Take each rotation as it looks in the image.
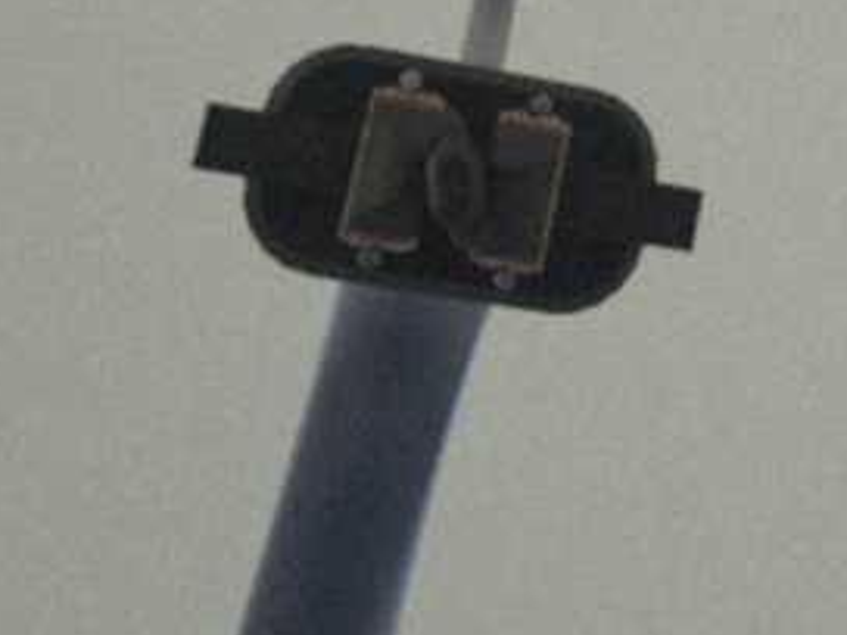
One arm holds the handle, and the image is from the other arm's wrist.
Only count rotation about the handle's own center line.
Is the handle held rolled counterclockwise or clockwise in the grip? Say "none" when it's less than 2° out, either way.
counterclockwise
